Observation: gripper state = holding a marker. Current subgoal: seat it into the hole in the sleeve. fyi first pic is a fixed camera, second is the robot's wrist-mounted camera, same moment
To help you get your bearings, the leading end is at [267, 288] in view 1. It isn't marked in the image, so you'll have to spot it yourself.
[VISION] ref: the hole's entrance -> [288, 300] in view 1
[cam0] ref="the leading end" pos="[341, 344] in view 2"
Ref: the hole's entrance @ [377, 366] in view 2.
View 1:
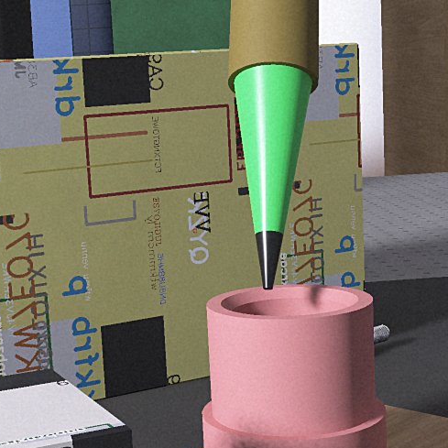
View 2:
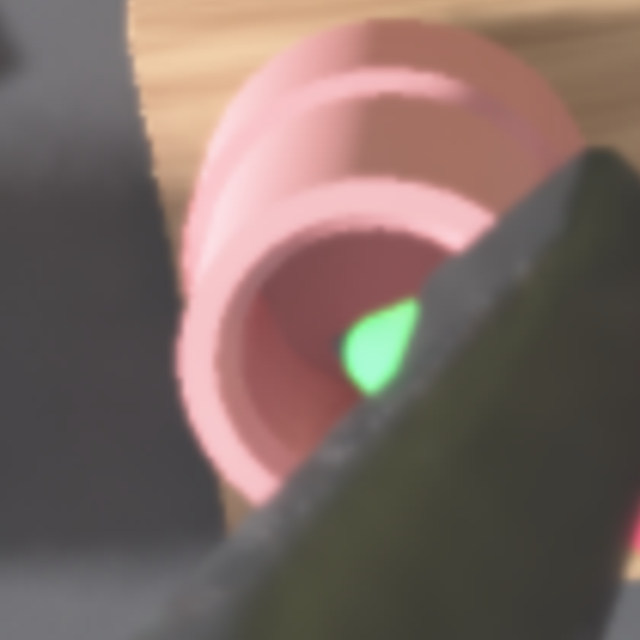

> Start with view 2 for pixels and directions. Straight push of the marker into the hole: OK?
No. Tilt the marker's rear end 17° left and 22° to the far side, pivoting on its leading end. Move the marker 3.1 mm right and 2.5 mm to the far side. Then guide it straight in.
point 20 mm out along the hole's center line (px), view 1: [285, 198]
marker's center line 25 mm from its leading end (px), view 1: [270, 170]
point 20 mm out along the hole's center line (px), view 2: [363, 468]
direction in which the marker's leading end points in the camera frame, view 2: [-0.35, -0.08, 0.93]
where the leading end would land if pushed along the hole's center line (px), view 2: [343, 333]
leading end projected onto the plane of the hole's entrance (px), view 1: [268, 300]
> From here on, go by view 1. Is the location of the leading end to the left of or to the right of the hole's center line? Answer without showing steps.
left
